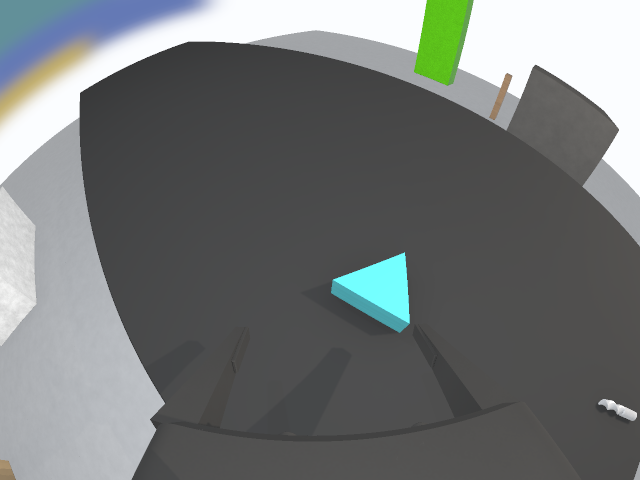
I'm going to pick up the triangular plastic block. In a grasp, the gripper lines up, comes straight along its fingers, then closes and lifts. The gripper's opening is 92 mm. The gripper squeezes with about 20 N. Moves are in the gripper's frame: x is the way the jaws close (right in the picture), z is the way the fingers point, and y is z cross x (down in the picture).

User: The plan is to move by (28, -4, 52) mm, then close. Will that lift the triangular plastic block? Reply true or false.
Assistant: true

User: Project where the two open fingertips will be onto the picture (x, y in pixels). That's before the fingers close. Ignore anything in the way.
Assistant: (303, 287) and (424, 284)

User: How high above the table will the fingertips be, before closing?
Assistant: 10 mm

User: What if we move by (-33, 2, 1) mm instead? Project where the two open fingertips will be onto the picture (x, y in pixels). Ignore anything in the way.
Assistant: (196, 330) and (355, 335)

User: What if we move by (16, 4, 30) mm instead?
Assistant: (284, 313) and (419, 309)

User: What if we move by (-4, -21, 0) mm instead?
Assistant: (238, 299) and (412, 298)

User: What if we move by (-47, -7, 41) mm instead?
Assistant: (199, 287) and (328, 290)

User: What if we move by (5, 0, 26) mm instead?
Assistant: (266, 310) and (407, 307)

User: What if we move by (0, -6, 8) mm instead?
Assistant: (251, 316) and (410, 314)
